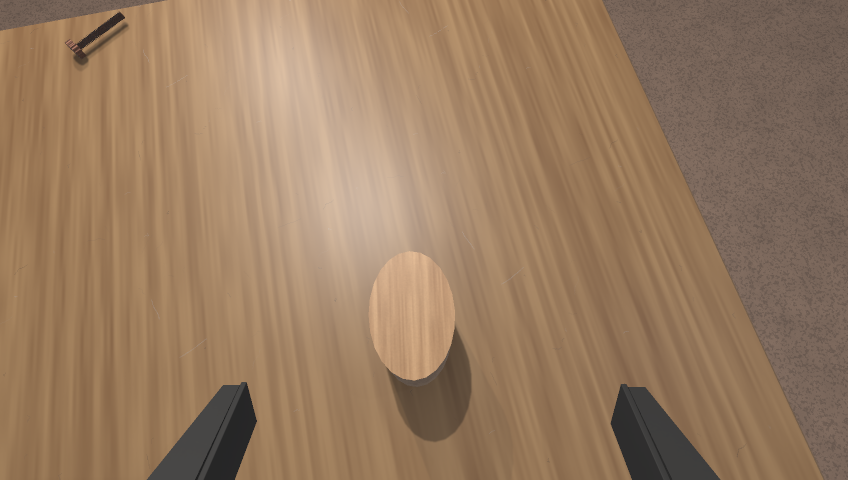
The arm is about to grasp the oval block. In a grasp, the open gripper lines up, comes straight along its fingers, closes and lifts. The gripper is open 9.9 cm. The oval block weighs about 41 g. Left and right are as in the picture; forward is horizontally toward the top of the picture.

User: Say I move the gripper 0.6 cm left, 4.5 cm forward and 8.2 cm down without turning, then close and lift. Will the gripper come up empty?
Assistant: No
